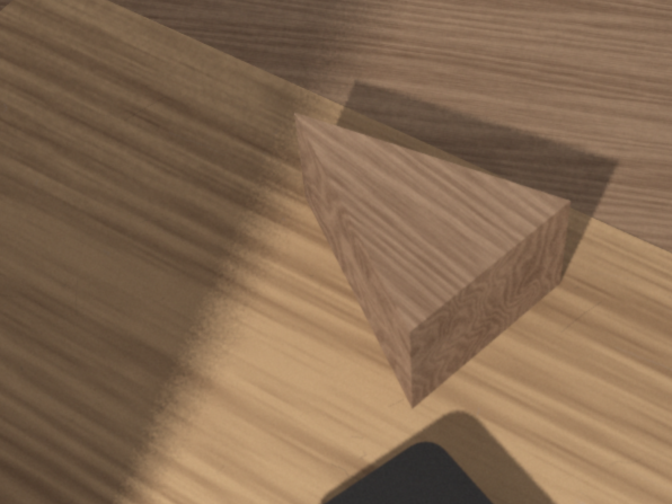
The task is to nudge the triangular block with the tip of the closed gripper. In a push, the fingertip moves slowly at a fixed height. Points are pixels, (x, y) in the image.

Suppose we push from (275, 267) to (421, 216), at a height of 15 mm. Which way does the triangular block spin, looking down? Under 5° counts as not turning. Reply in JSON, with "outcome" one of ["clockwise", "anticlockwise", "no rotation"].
{"outcome": "clockwise"}
